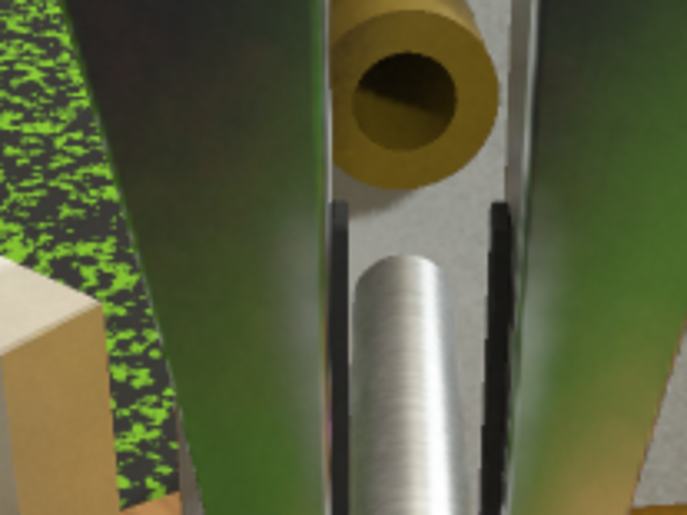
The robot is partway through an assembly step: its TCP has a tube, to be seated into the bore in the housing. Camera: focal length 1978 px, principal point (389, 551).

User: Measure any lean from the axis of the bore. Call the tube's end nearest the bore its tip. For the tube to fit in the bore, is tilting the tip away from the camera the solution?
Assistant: No
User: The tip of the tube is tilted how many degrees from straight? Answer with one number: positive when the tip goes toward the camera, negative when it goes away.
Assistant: -5°
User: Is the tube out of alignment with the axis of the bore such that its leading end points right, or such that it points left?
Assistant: Right
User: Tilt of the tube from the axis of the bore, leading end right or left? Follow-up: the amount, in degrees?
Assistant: Right, 5 deg
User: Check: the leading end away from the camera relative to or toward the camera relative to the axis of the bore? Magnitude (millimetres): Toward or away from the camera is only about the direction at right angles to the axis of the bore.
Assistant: Away, 6.9 mm
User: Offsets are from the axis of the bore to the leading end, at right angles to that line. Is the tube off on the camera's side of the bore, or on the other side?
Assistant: the other side
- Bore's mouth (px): (405, 102)
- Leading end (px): (403, 301)
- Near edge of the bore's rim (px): (391, 54)
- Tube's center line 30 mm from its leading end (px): (409, 474)
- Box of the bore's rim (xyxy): [353, 52, 456, 151]
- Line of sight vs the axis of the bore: 24 deg
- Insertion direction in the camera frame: [-0.12, -0.58, 0.80]
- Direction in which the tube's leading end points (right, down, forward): [-0.01, -0.53, 0.84]
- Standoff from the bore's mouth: 23.7 mm
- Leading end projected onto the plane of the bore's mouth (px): (372, 182)
